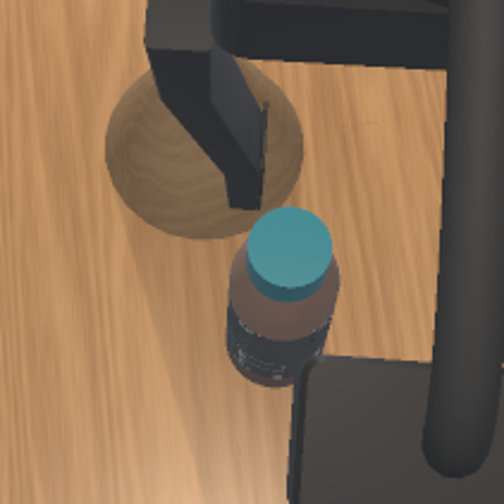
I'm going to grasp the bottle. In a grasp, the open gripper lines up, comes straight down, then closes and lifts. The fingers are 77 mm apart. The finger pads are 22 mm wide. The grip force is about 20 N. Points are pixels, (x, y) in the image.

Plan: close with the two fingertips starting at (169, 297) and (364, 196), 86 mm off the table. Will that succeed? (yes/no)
yes
